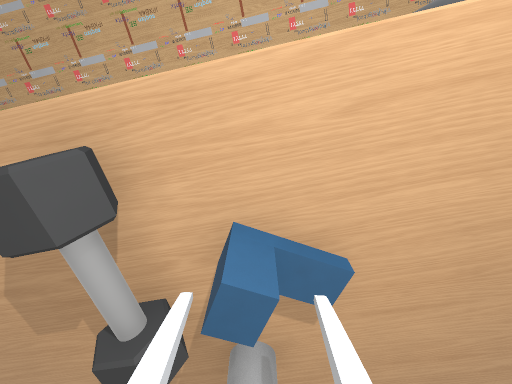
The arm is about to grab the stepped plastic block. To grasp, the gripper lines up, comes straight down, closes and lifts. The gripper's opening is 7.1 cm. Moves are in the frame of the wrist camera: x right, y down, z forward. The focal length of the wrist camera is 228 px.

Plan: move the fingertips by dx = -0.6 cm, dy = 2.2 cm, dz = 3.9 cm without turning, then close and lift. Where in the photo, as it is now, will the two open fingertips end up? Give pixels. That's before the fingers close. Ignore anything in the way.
(199, 301) and (293, 303)

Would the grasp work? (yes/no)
no
